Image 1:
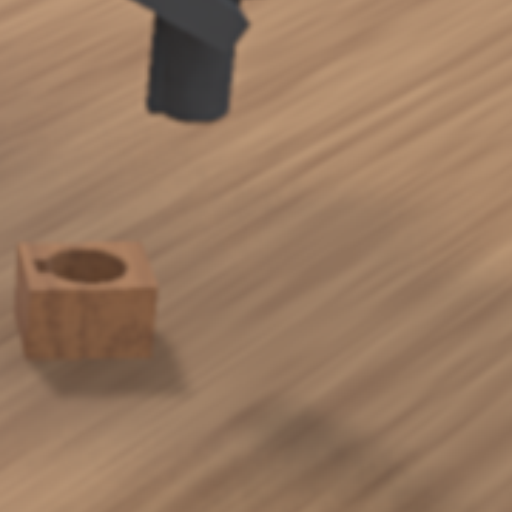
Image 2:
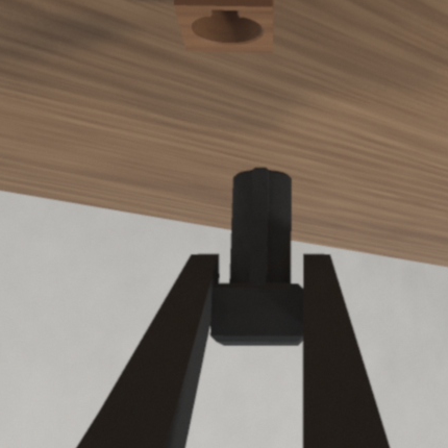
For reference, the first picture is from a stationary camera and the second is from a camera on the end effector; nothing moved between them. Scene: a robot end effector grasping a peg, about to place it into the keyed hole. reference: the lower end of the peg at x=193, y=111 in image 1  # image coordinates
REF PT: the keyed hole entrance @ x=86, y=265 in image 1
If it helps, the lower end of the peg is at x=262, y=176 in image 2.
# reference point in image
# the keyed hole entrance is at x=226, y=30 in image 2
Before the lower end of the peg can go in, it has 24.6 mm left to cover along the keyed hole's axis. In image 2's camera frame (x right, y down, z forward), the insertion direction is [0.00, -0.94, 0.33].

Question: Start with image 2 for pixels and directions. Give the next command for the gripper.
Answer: Move the peg 8.0 mm left and 16.9 mm towards the camera. Then push it straight in.
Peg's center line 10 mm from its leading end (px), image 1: x=198, y=54
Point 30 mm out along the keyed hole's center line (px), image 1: x=100, y=99
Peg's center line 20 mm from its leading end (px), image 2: x=260, y=275
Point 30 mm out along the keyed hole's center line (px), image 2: x=220, y=181
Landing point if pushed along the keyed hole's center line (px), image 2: x=265, y=64
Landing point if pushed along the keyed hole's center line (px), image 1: x=179, y=245
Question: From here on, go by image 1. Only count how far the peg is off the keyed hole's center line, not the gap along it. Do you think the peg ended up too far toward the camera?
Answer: No
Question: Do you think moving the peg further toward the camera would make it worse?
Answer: No
